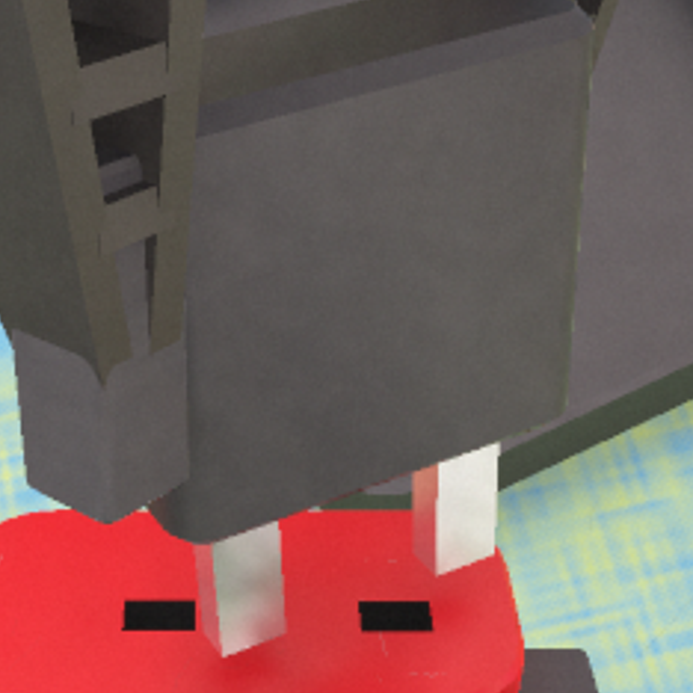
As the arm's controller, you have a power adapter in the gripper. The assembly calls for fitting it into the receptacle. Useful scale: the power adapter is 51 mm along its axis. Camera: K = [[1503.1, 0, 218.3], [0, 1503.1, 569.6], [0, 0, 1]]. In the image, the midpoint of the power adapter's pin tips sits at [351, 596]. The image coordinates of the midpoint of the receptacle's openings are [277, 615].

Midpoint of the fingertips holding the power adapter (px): [317, 368]
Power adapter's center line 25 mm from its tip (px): [344, 358]
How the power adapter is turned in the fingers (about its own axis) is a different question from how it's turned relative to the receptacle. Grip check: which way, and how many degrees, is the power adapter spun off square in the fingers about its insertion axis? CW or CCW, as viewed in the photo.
CW 22°
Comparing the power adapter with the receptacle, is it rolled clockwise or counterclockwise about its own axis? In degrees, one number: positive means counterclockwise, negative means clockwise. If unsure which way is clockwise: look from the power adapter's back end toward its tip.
26
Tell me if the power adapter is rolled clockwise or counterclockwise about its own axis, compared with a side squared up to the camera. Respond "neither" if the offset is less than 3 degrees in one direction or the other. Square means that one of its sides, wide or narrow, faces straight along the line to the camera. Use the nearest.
Counterclockwise
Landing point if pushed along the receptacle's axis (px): [350, 618]
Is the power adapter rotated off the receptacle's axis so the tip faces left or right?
Right
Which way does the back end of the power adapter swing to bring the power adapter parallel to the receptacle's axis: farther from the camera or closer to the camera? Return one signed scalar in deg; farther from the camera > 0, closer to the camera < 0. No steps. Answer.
-1
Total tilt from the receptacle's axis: 5 degrees
